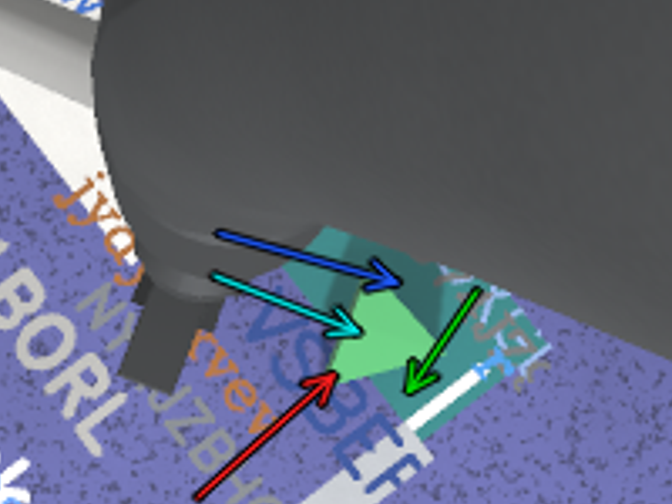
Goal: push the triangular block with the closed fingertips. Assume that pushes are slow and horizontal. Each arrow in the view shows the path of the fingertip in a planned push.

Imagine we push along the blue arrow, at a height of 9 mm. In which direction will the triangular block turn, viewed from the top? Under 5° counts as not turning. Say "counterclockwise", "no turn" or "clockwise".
clockwise
